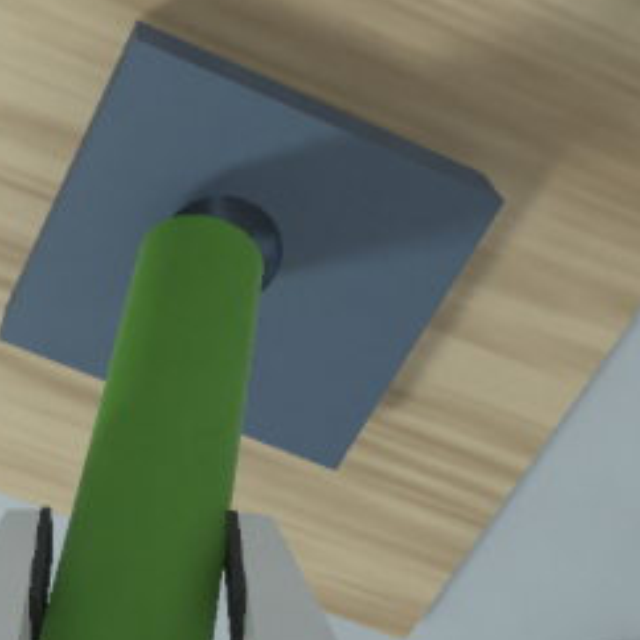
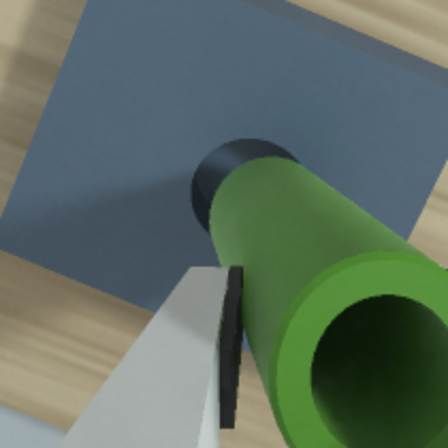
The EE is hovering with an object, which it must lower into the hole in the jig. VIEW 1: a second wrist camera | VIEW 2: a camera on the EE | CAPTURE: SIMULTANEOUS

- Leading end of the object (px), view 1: (200, 262)
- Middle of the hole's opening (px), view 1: (220, 252)
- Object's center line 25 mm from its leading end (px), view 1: (181, 360)
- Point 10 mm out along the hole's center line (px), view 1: (223, 275)
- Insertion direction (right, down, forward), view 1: [0.01, -0.38, 0.92]
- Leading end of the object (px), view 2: (270, 219)
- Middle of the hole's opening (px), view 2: (250, 195)
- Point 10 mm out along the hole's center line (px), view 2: (247, 219)
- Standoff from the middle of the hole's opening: 7.3 mm
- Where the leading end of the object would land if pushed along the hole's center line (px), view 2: (271, 201)
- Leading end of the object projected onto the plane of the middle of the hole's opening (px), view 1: (199, 245)
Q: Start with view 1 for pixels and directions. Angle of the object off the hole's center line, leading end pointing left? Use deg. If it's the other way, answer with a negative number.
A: -12
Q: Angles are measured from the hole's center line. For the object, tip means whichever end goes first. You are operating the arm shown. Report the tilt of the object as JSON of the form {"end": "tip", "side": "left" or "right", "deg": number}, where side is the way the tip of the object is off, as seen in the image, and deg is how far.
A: {"end": "tip", "side": "right", "deg": 12}
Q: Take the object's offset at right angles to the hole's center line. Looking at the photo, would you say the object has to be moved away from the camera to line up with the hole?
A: Yes
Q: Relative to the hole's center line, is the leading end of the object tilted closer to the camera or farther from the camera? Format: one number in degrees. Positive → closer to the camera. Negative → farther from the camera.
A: 16
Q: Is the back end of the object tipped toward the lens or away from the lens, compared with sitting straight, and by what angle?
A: Away from the lens, 16°
